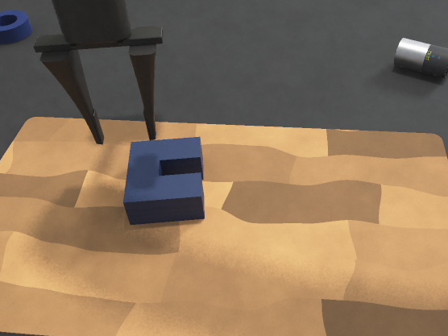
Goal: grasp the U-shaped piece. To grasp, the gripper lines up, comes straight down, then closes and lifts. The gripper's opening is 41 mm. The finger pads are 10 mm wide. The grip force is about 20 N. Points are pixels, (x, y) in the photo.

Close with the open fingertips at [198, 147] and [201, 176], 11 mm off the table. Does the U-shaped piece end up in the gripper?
Yes
